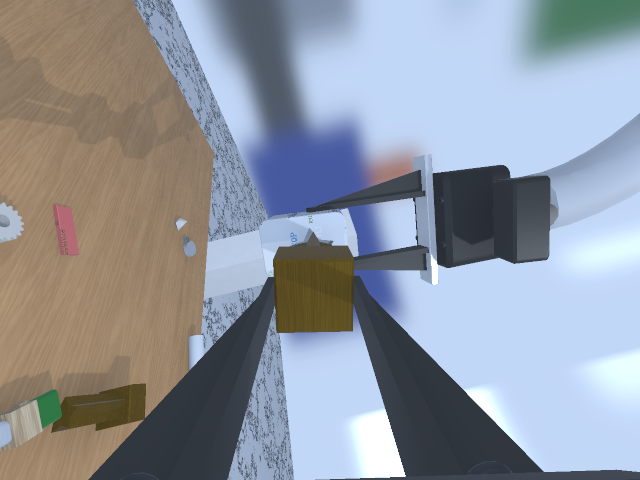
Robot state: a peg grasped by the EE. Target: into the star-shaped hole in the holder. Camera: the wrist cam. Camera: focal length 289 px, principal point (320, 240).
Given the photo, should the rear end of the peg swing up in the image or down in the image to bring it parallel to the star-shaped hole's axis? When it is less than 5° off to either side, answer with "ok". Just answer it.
ok
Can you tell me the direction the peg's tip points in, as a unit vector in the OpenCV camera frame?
[-0.03, -0.22, 0.97]
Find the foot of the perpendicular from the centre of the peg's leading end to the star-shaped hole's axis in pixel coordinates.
(312, 251)
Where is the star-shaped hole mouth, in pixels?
(312, 250)
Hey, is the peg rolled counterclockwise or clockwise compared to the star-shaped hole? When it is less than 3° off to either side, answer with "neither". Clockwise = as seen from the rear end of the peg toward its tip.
Clockwise
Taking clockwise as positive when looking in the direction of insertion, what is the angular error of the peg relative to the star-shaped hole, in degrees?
7°
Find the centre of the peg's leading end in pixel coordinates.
(313, 250)
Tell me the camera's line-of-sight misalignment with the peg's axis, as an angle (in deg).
15°
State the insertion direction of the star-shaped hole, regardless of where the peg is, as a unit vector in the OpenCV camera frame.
[0.03, -0.18, 0.98]
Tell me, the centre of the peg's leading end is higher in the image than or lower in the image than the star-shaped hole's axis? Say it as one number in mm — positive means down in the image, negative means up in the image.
-0.7
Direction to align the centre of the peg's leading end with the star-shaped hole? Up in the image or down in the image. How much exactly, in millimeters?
Down, 0.7 mm
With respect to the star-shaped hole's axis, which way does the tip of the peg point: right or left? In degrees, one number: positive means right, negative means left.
-3
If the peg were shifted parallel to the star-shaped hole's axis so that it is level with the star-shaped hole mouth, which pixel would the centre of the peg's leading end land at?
(313, 249)
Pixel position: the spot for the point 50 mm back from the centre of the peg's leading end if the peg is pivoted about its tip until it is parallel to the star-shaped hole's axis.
(308, 272)
